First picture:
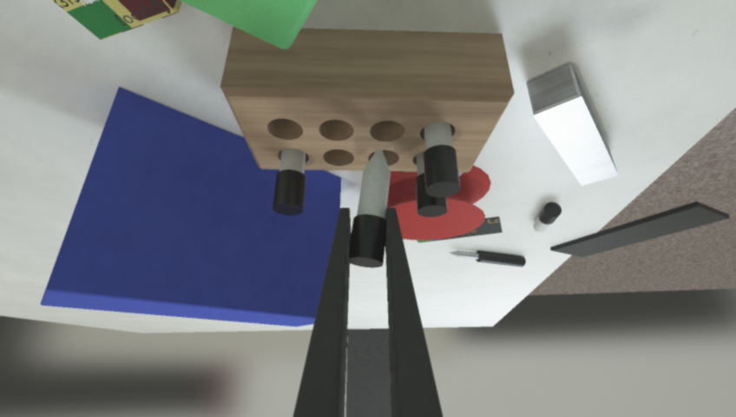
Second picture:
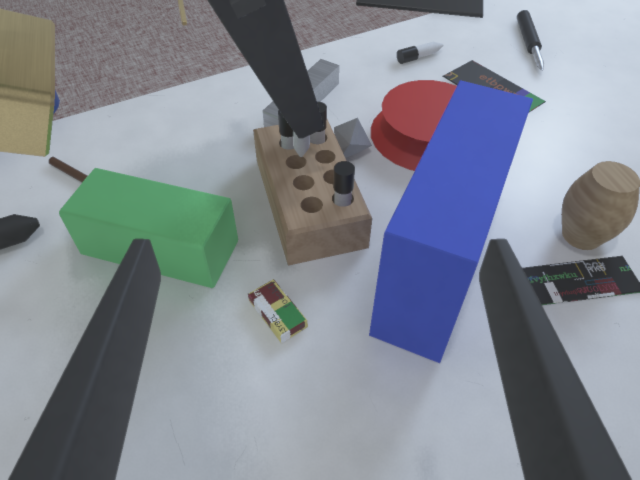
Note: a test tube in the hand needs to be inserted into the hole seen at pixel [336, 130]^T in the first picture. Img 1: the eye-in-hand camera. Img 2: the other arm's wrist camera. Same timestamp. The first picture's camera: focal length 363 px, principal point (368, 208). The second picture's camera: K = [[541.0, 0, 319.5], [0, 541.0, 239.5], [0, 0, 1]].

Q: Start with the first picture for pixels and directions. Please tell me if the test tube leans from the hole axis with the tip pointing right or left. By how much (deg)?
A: Right, 7°
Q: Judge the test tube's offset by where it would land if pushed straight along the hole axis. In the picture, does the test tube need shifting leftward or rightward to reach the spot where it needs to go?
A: It needs shifting leftward.
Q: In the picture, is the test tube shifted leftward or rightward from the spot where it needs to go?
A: It's shifted rightward.
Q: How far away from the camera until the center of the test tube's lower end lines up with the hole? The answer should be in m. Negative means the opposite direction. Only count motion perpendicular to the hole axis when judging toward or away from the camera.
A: -0.0026
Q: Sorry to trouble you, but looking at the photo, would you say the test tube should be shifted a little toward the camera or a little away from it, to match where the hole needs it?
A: toward
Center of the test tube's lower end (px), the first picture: (379, 151)
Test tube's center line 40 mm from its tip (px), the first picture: (365, 261)
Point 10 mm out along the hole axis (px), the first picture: (335, 154)
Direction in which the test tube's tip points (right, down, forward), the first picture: [0.12, -0.91, 0.40]
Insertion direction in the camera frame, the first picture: [0.00, -0.91, 0.41]
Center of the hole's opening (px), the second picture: (303, 182)
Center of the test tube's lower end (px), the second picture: (301, 155)
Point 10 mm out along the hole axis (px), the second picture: (303, 169)
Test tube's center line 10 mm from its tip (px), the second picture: (301, 143)
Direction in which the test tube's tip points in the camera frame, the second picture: [-0.05, 0.54, 0.84]
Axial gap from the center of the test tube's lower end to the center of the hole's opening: 0.0066 m
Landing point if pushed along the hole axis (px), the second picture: (301, 164)
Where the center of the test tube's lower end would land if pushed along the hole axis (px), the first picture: (379, 135)
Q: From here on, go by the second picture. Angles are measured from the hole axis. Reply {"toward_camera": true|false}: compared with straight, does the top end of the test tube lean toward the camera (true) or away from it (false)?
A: {"toward_camera": true}
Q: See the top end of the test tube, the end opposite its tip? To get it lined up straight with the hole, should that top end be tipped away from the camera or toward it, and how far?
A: Away from the camera, 7 degrees.
